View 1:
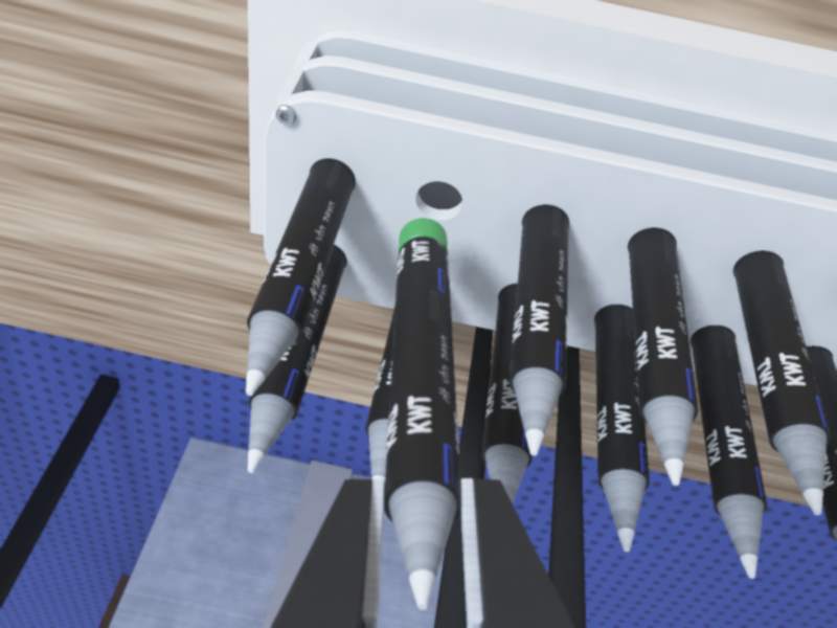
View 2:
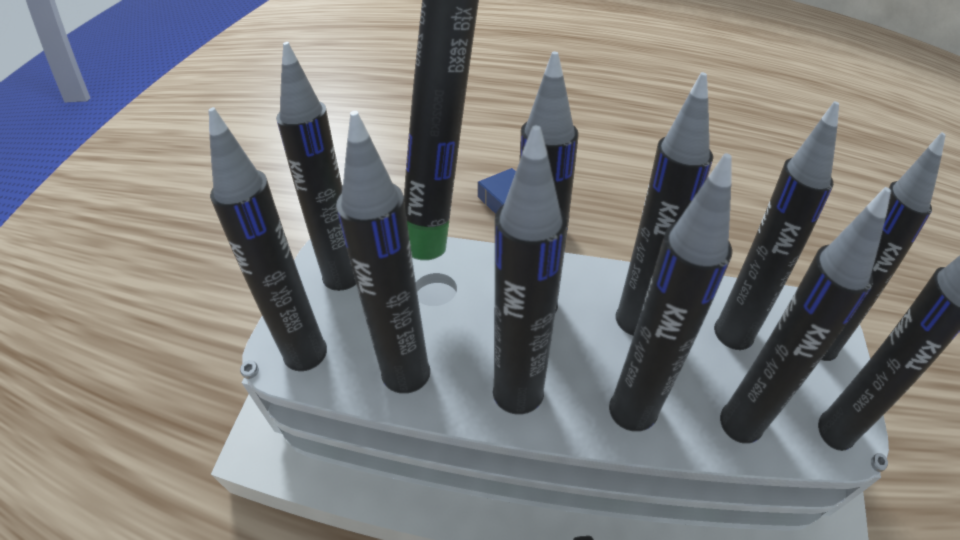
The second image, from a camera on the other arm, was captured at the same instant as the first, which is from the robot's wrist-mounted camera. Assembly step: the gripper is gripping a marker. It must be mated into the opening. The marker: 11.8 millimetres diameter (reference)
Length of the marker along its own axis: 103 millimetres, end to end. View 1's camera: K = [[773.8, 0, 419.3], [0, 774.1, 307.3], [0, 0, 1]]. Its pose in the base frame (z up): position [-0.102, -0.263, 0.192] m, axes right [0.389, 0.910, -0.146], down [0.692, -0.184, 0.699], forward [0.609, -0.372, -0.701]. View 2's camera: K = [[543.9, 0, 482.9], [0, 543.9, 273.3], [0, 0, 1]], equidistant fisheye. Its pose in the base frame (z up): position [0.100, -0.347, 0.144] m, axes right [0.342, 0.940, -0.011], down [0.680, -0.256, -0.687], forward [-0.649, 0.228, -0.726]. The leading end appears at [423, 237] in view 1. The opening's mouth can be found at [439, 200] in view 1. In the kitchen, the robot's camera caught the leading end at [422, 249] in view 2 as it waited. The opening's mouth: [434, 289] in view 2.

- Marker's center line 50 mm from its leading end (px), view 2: [443, 56]
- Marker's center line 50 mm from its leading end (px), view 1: [422, 361]

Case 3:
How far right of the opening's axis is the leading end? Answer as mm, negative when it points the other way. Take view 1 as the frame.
-2

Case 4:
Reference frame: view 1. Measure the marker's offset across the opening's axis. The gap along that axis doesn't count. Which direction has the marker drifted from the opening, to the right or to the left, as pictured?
It has drifted to the left.
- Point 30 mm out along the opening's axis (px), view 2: [425, 204]
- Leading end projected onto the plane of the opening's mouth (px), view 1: [431, 200]

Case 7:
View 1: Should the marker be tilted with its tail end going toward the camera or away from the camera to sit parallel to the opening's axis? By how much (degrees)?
Away, 13 degrees

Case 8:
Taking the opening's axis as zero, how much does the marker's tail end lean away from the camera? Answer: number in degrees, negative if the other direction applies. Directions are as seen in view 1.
-13
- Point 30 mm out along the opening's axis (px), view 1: [422, 279]
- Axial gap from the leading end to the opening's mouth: 15 mm
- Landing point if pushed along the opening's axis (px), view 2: [427, 289]
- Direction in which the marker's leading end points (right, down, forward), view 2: [-0.14, 0.81, 0.57]
